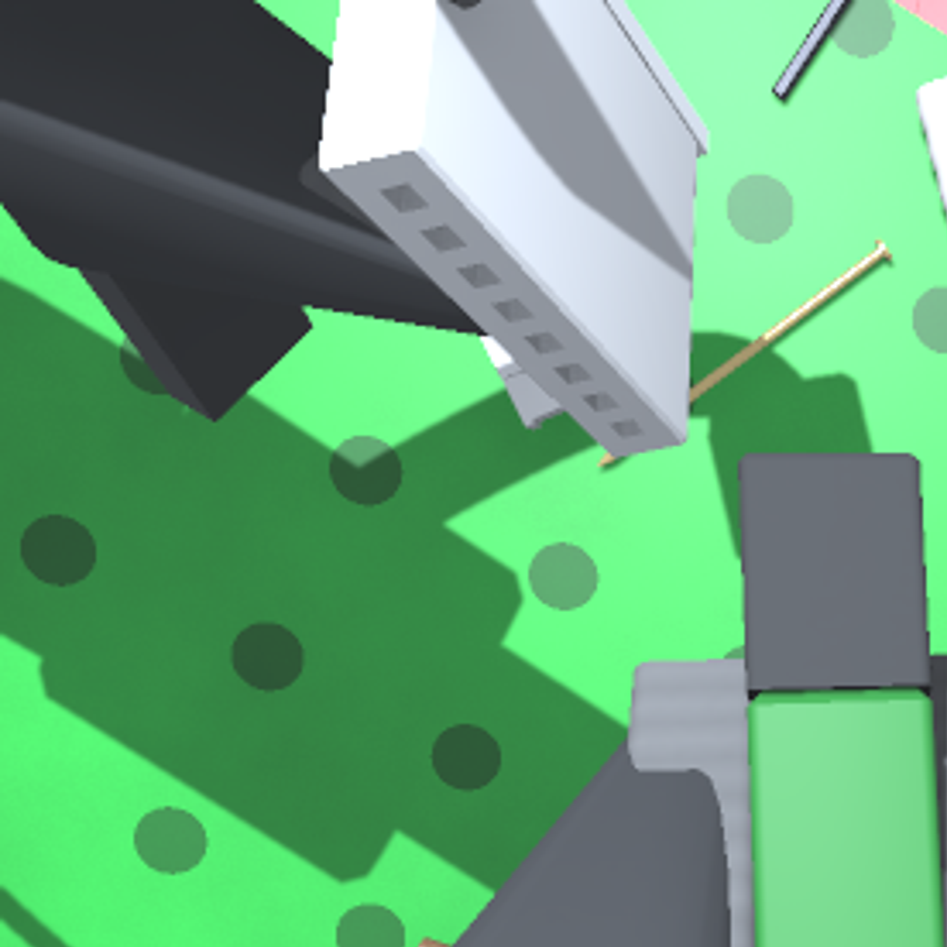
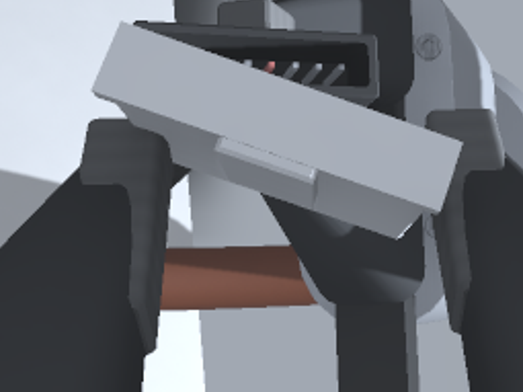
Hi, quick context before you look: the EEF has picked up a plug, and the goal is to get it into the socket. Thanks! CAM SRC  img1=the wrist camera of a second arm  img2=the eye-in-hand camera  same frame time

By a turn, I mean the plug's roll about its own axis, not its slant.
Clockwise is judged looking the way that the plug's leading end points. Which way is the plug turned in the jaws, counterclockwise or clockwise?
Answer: Clockwise

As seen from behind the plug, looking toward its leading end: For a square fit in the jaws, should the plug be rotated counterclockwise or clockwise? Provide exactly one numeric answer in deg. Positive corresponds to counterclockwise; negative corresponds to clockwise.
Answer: 22
